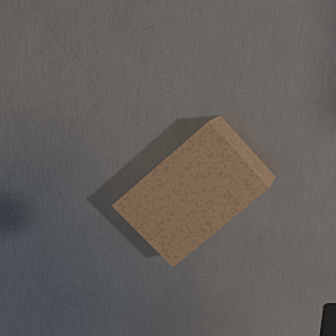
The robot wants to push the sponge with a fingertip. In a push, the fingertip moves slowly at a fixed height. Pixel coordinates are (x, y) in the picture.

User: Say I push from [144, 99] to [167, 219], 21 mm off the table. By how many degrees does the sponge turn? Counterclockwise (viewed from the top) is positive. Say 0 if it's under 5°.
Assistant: 37
